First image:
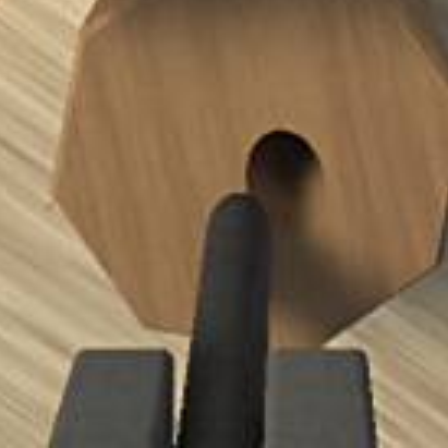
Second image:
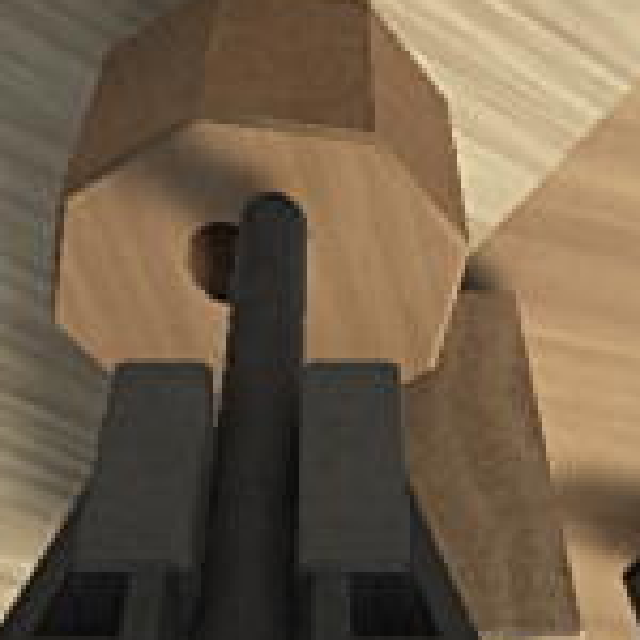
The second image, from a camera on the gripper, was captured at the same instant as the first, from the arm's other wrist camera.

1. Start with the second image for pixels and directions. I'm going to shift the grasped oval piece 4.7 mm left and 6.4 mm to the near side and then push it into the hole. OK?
Not yet. That move goes the wrong way. Roll the grasped oval piece 12° counterclockwise, as seen from its rear end. Shift the grasped oval piece 4.7 mm left and 6.4 mm to the far side. Then slide it straight in.
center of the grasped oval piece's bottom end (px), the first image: x=238, y=240
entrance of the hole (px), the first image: x=285, y=183
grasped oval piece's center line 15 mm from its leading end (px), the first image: x=229, y=350
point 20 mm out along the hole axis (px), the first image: x=285, y=322
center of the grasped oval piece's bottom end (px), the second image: x=273, y=231
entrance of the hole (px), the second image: x=227, y=264
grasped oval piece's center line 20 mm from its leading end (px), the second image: x=263, y=381
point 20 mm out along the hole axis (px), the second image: x=209, y=415
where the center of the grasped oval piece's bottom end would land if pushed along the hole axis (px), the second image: x=274, y=224
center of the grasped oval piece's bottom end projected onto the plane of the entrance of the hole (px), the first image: x=239, y=234

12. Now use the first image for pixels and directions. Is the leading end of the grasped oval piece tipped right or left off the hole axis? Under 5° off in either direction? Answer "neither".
neither
